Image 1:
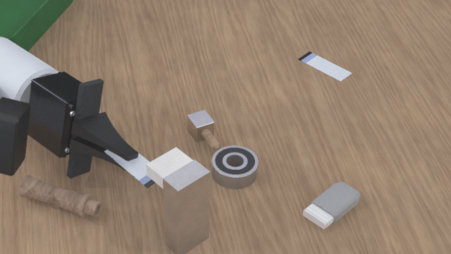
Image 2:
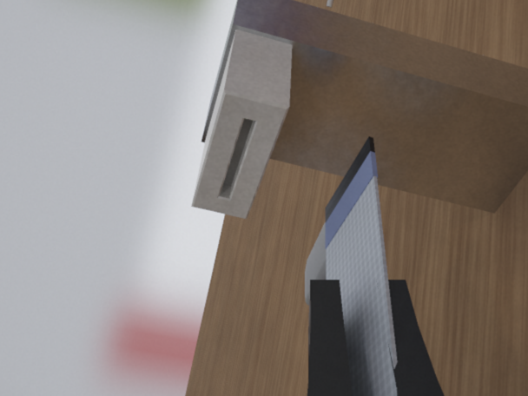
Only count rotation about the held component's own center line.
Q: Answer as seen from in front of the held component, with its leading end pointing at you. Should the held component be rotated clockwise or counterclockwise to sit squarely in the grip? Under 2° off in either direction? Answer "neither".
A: clockwise
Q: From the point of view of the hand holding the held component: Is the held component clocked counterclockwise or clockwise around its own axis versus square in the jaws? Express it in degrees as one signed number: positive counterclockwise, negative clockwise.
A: -21
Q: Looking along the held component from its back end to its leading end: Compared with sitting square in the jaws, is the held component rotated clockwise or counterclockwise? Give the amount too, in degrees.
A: clockwise, 21°
